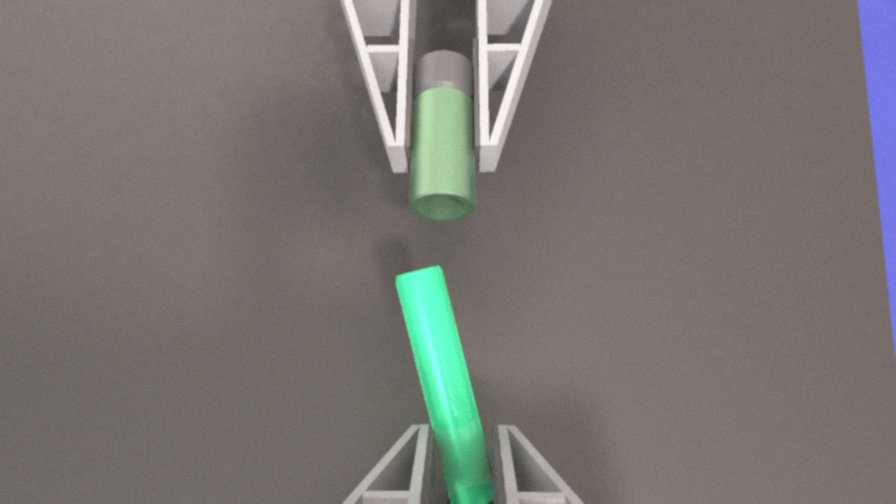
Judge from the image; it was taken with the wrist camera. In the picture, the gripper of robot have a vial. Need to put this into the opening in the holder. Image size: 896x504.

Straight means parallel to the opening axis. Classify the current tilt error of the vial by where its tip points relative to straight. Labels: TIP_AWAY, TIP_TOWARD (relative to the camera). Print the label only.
TIP_TOWARD
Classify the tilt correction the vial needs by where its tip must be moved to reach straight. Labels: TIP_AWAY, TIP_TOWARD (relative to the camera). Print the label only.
TIP_AWAY
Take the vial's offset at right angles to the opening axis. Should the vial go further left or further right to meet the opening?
right
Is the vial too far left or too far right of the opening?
left
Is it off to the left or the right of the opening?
left
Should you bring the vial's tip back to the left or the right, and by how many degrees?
The right, 15°
